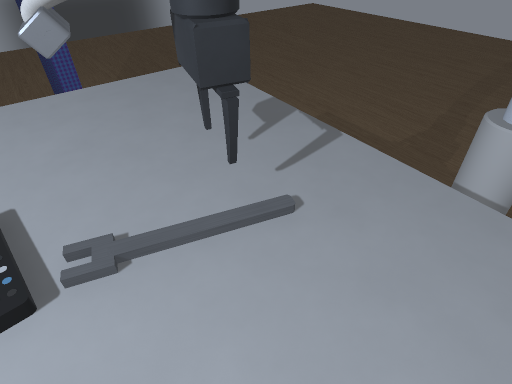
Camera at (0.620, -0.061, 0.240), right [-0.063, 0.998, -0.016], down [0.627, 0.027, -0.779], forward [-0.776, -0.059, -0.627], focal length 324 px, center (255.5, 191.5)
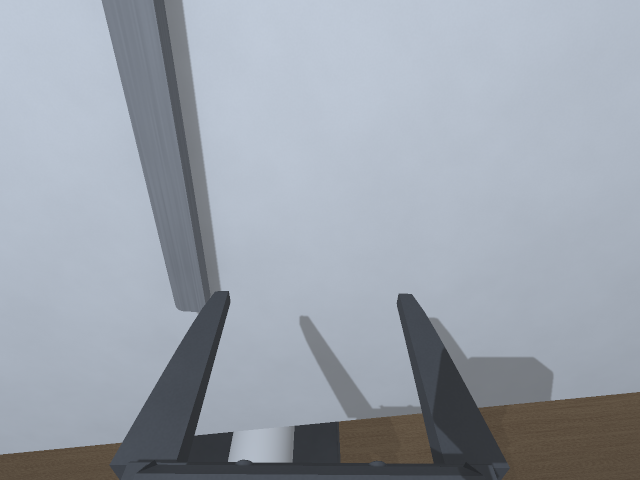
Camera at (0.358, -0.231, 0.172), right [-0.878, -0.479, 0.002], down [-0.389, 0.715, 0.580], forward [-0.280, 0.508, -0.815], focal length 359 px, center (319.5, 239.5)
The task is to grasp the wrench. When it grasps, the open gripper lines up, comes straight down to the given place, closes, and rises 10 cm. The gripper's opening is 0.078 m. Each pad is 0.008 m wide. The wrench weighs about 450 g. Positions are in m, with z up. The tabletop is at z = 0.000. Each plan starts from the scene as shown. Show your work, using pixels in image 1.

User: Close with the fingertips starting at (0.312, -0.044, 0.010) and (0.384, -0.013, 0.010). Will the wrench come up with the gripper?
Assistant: Open fingertips: (289, 180) and (322, 223)
Their height above the table: 0.010 m
Way in: clear.
Between the pads: nothing. They close 0.008 m to the side of it.
Answer: No.

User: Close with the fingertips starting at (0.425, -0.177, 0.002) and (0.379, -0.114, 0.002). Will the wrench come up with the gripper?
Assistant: Open fingertips: (151, 255) and (223, 223)
Their height above the table: 0.002 m
Way in: a finger hits the wrench at (225, 213).
Answer: No.

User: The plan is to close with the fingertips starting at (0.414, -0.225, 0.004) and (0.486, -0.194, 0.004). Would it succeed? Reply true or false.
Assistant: Open fingertips: (106, 243) and (106, 311)
Their height above the table: 0.004 m
Way in: a finger hits the wrench at (106, 234).
Answer: false
